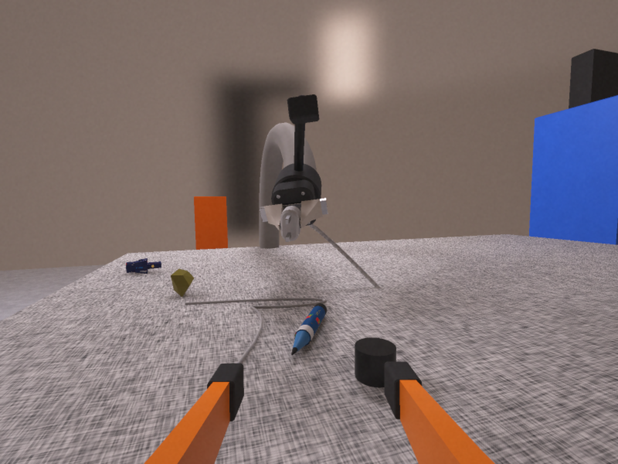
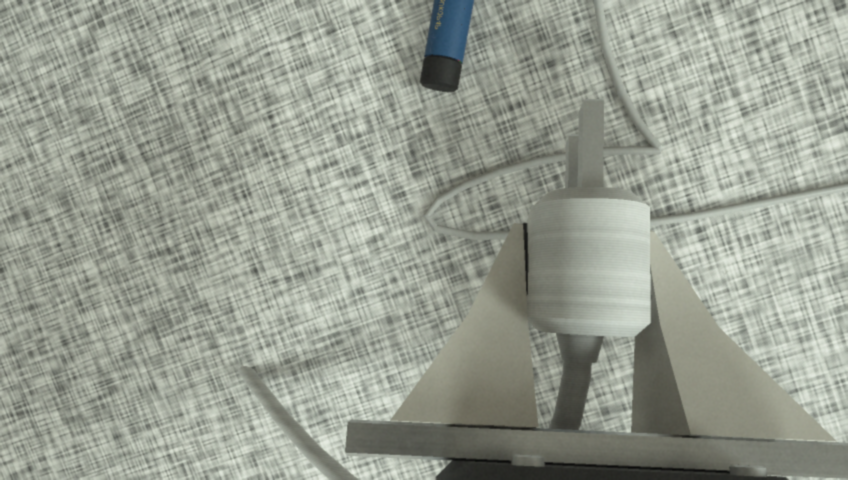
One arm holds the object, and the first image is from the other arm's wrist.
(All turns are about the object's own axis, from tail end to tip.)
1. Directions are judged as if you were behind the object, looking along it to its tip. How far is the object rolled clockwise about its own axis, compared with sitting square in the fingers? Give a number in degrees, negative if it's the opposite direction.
-8.5
